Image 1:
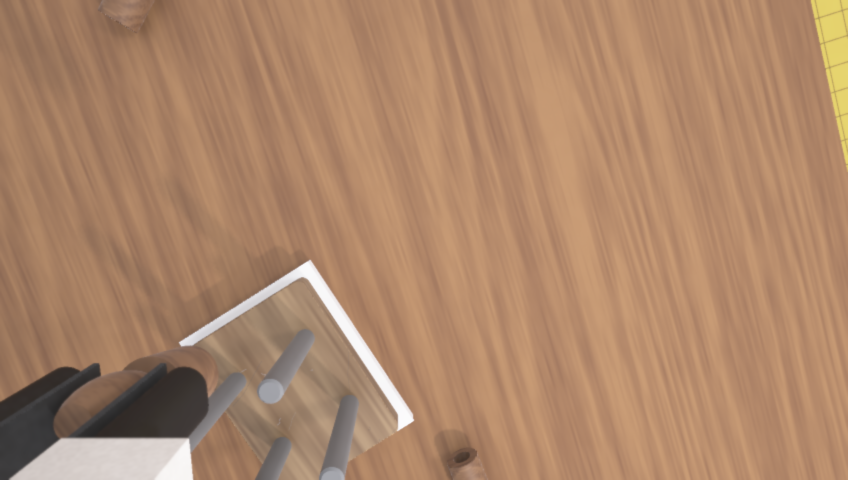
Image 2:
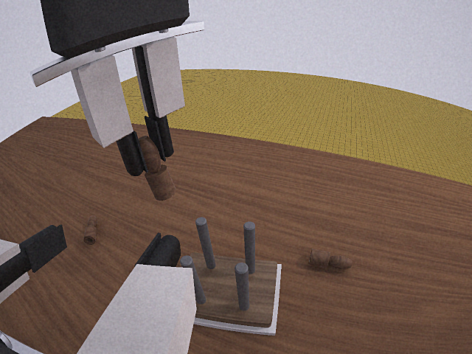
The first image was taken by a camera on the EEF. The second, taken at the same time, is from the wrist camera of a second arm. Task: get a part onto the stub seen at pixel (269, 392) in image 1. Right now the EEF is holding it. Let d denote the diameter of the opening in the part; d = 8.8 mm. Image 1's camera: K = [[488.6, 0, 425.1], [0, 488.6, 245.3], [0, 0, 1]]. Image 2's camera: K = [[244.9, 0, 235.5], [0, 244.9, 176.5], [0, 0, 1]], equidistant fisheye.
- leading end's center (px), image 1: [189, 375]
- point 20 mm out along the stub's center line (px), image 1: [251, 420]
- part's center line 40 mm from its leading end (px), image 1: [85, 418]
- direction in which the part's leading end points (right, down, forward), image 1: [0.00, 0.06, 1.00]
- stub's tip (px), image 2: [200, 220]
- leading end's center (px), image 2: [165, 193]
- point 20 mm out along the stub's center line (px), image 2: [196, 200]
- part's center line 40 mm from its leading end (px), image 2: [144, 142]
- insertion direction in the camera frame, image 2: [0.06, 0.81, 0.59]
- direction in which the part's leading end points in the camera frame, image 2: [0.21, 0.83, 0.52]
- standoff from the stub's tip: 26.8 mm
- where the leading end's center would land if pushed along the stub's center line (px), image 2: [173, 220]
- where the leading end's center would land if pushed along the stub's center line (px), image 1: [224, 345]

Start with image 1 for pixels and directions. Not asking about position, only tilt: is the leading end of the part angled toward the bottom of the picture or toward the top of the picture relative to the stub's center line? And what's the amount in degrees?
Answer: down, 9°

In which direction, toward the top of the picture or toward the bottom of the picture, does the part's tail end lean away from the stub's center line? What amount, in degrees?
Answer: up, 9°

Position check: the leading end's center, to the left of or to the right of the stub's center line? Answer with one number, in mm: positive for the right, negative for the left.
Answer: -13.9

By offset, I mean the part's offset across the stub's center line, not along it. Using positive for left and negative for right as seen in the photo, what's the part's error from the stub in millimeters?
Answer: +13.9 mm

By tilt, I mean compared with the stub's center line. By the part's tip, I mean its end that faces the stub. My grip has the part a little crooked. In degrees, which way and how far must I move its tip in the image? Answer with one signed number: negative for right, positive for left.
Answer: 3°

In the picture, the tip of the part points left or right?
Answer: right

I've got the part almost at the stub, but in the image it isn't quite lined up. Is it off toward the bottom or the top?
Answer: top

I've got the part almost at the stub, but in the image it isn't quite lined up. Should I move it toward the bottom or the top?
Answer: bottom
